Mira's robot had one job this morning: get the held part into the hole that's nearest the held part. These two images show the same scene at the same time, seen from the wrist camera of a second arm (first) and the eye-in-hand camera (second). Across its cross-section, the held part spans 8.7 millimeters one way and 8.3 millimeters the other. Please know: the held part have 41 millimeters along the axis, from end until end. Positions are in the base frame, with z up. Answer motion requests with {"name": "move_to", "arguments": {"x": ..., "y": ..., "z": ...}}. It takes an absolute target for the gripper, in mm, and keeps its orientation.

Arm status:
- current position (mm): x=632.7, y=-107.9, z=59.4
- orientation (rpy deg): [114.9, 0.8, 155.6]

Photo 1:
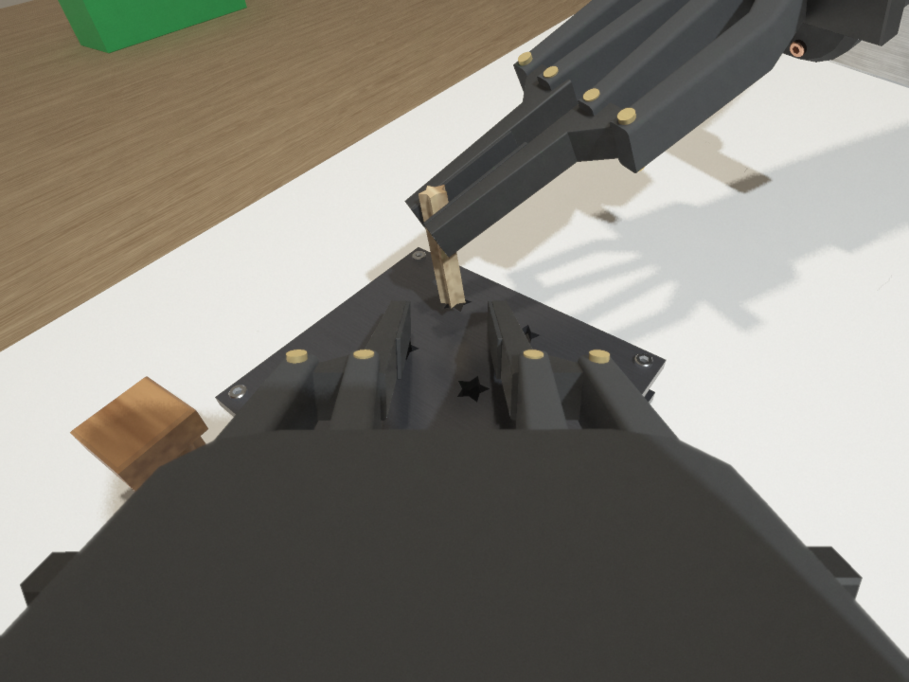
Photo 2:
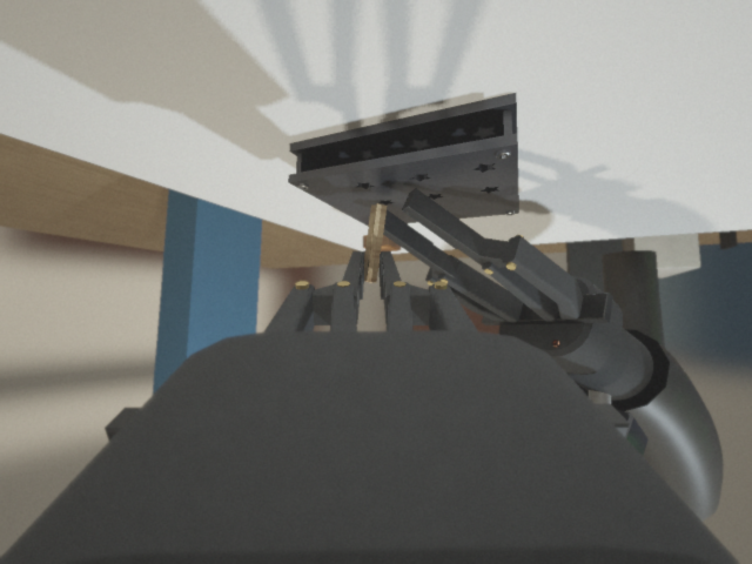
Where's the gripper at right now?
x=632.7, y=-107.9, z=59.4
